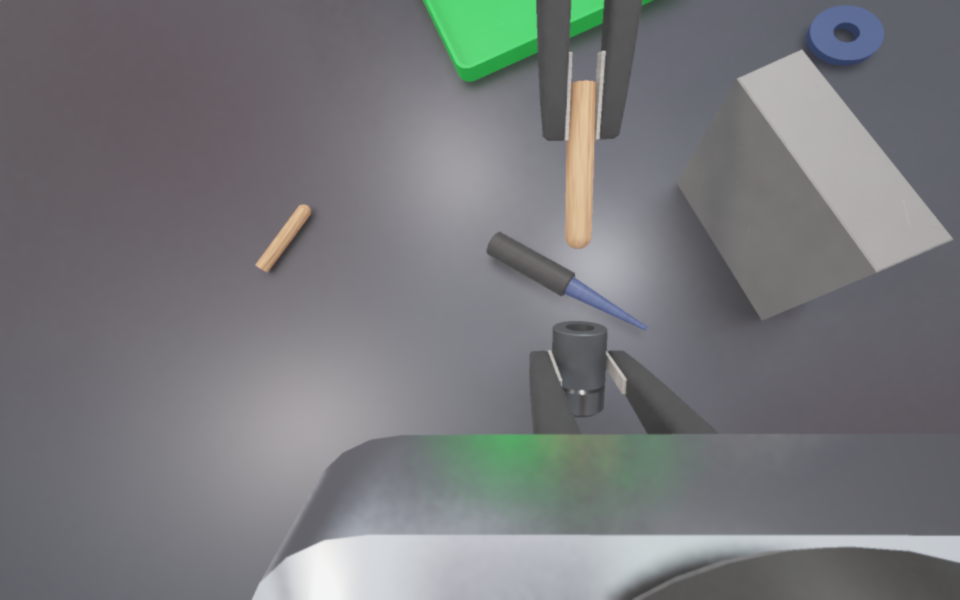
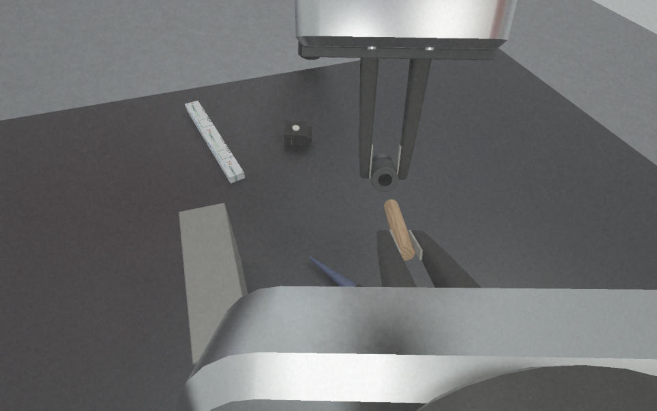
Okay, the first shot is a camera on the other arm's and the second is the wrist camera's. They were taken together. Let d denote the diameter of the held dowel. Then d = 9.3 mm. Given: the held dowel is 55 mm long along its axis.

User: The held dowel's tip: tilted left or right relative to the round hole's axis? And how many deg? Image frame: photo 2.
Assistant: left, 1°

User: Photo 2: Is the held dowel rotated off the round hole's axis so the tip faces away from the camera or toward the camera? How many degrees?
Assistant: away, 1°

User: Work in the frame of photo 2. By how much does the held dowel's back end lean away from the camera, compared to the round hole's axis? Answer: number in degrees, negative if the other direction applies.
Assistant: -1

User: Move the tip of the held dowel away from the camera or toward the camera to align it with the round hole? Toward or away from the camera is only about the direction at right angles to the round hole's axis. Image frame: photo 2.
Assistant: toward

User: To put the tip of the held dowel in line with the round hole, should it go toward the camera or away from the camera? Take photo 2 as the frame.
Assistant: toward

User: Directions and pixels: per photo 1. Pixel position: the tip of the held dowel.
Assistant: (578, 248)

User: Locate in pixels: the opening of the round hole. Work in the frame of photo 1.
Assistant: (579, 327)

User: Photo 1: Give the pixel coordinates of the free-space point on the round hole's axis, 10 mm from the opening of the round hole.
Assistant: (580, 300)

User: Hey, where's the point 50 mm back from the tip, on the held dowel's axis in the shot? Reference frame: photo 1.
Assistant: (581, 99)

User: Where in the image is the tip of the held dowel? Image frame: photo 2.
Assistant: (390, 203)

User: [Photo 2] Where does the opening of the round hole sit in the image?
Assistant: (385, 180)

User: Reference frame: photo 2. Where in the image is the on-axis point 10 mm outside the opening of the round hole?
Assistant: (386, 185)

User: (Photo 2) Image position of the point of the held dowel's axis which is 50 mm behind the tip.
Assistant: (403, 247)

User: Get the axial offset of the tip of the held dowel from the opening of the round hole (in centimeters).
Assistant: 2.81 cm

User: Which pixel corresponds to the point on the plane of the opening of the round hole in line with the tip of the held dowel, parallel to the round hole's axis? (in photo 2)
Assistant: (385, 185)

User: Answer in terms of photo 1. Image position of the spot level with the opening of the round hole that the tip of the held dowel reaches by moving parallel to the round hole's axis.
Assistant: (575, 324)

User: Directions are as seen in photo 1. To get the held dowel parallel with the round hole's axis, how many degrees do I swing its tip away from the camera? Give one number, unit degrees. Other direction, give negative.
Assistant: -1
